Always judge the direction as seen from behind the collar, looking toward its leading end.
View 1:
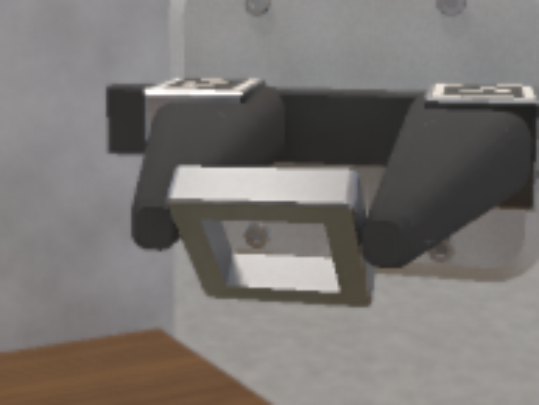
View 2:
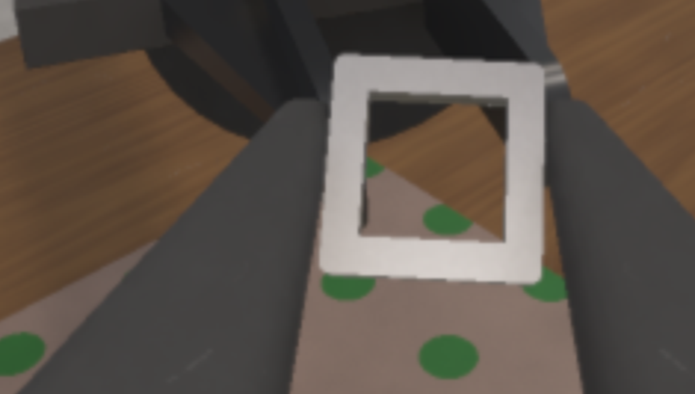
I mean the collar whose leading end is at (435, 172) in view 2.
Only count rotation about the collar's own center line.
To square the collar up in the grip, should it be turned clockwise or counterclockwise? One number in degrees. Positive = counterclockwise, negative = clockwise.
3
